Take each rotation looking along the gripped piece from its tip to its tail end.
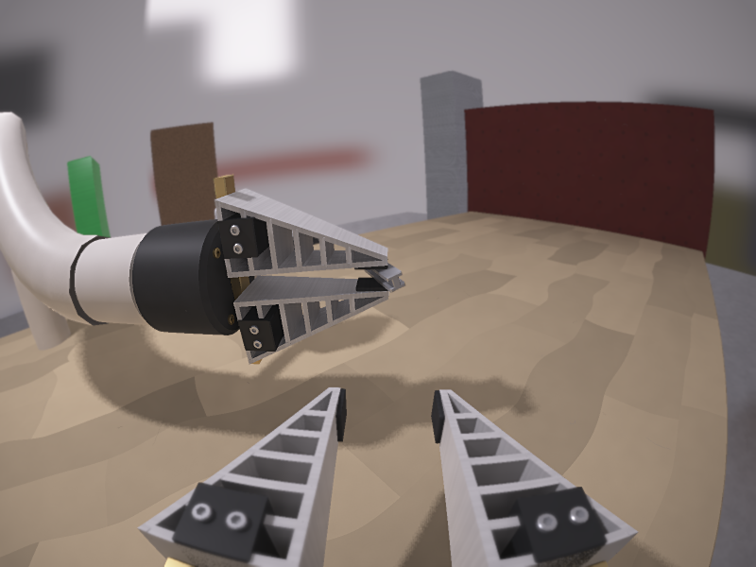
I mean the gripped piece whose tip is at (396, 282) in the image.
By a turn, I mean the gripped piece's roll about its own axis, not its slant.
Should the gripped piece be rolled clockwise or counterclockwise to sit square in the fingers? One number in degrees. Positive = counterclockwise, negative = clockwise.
-15
